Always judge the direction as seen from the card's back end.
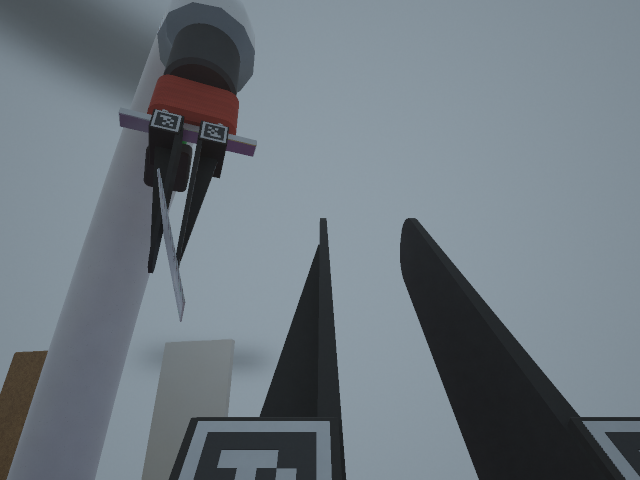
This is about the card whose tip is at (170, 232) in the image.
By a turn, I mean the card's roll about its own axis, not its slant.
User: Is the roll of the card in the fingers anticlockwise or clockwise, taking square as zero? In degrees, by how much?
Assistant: Clockwise, 19°
